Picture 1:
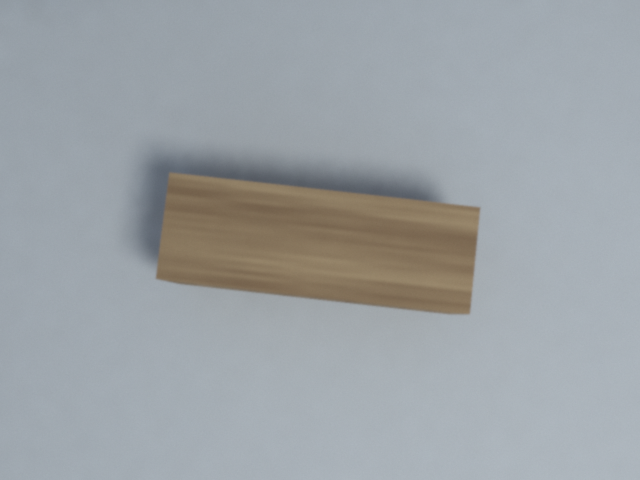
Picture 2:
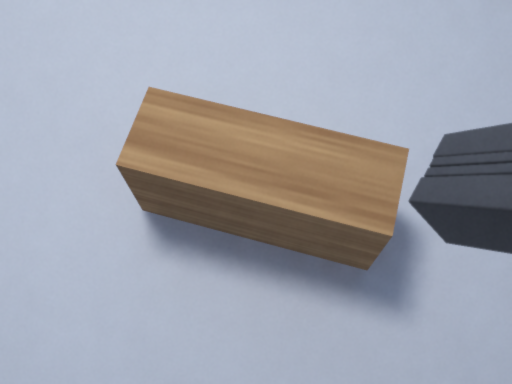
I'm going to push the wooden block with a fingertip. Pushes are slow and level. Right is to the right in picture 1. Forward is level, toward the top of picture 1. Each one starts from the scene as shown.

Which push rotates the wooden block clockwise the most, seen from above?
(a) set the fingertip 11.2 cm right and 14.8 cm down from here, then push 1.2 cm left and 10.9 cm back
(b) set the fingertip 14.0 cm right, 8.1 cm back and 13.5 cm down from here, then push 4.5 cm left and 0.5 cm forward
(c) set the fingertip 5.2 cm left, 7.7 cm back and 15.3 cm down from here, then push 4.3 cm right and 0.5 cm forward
(a)

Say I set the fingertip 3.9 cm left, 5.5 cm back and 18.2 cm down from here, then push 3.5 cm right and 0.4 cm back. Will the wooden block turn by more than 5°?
No.

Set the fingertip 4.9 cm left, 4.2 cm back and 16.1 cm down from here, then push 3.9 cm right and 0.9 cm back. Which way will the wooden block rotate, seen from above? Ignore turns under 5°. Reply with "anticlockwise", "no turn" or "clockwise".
no turn
